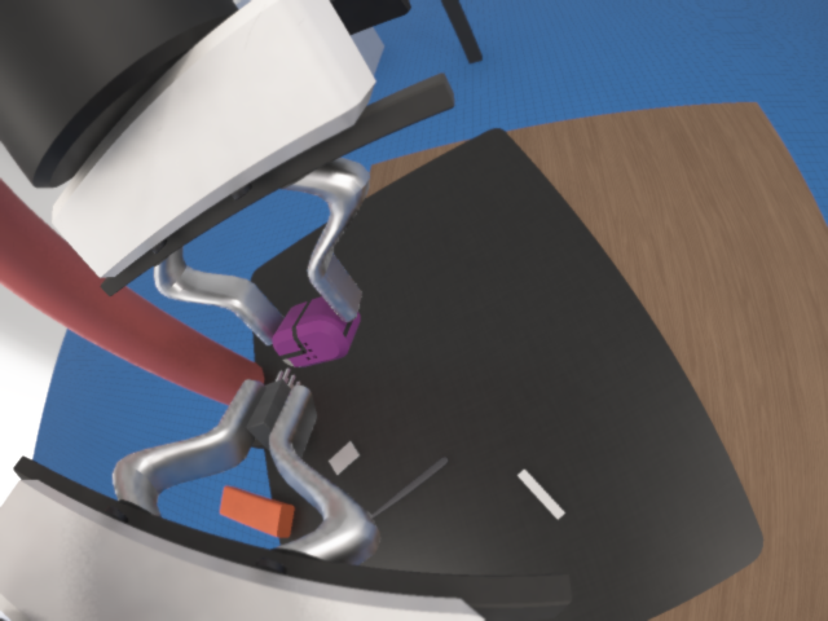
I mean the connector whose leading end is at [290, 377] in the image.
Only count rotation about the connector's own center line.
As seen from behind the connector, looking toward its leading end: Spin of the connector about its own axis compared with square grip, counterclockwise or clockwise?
counterclockwise
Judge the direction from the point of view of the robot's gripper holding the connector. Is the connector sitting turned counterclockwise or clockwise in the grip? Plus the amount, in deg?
counterclockwise, 26°
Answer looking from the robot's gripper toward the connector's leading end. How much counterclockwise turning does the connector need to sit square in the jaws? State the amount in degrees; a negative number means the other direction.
-26
